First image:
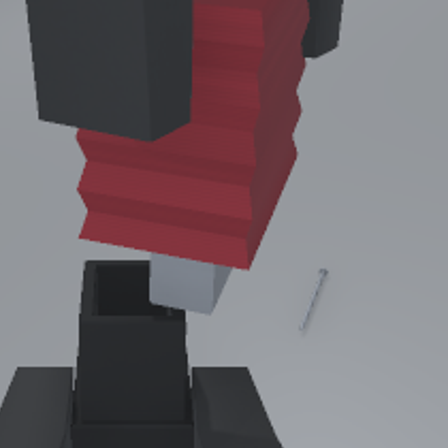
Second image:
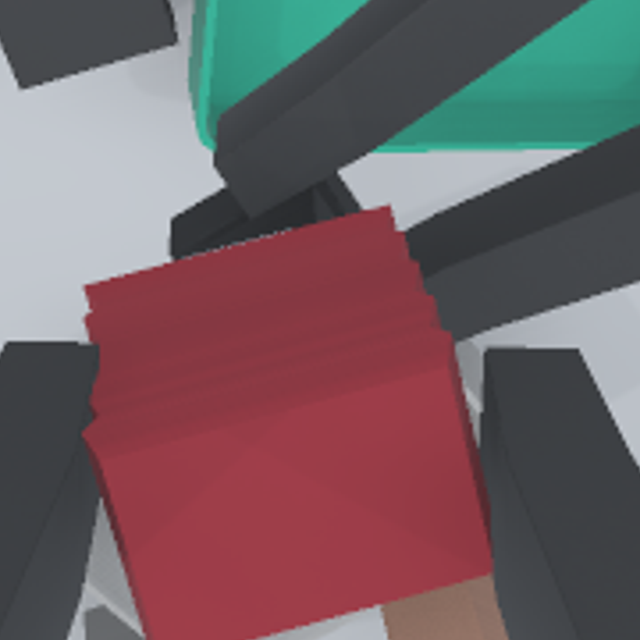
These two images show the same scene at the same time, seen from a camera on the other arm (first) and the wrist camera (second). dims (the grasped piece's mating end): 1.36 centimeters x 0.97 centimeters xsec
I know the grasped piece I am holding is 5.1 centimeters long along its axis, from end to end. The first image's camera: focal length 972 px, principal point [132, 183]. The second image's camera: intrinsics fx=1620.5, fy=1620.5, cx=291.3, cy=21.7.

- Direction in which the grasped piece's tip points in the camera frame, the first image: [0.00, 0.87, 0.49]
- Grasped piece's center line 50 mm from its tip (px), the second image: [301, 514]
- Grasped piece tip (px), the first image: [193, 285]
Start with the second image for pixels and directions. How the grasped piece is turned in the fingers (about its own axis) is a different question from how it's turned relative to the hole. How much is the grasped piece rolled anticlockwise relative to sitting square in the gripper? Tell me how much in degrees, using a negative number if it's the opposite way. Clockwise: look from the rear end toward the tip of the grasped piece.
14
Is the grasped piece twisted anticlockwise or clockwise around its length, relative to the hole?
Clockwise
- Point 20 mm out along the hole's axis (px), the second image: [288, 427]
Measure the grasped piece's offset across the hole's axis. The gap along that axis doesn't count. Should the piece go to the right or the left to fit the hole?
It should go to the right.
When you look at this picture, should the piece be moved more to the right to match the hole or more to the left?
right
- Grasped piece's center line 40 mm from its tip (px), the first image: [202, 41]
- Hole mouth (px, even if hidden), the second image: [283, 334]
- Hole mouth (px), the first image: [132, 288]
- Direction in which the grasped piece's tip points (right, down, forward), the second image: [-0.12, -0.27, 0.96]
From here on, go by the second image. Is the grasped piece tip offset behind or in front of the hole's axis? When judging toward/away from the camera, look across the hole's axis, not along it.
In front
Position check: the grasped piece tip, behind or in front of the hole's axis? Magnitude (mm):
In front, 8.5 mm
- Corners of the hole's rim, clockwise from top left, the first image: [96, 265], [167, 265], [171, 314], [93, 314]
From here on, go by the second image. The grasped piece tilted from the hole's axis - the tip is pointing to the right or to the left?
Left
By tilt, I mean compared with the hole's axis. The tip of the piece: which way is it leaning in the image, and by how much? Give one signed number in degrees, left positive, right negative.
5°
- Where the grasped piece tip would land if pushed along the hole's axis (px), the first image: [192, 292]
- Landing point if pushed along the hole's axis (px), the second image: [248, 272]
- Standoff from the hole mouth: 1.2 mm
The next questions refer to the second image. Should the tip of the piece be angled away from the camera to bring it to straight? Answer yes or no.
no
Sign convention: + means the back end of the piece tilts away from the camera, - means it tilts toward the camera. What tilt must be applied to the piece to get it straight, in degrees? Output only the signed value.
+3
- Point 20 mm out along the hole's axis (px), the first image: [132, 170]
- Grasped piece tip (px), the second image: [248, 277]
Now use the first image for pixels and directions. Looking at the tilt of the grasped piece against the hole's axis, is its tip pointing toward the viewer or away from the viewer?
Away
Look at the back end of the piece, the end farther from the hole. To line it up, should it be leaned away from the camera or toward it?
Away
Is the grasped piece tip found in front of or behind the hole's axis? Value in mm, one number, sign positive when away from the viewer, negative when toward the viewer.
-0.6
